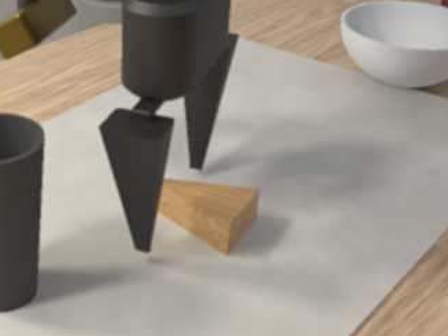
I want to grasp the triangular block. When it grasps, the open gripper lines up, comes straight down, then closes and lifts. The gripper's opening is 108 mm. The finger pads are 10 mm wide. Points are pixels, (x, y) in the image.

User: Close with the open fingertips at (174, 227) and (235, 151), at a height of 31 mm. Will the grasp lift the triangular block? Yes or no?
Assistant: No
